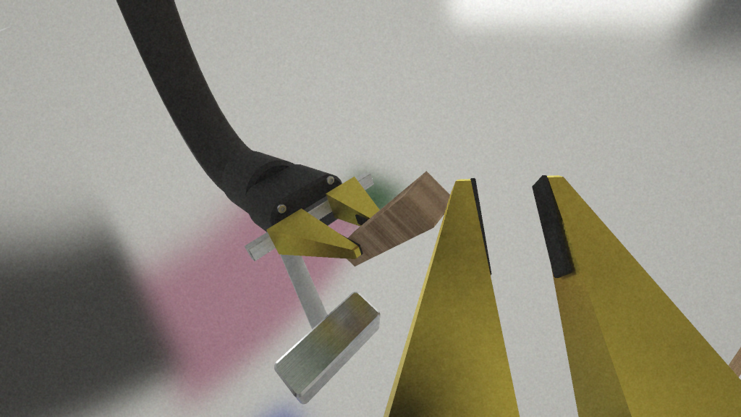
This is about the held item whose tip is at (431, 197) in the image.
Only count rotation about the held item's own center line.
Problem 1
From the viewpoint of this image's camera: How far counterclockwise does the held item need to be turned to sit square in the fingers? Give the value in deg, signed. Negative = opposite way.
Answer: -11

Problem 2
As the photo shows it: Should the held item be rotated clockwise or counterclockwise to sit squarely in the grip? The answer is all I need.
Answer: Clockwise

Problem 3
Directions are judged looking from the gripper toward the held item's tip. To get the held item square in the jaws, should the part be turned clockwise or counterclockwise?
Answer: Counterclockwise

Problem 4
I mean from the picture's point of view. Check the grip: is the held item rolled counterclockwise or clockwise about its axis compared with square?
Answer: Counterclockwise
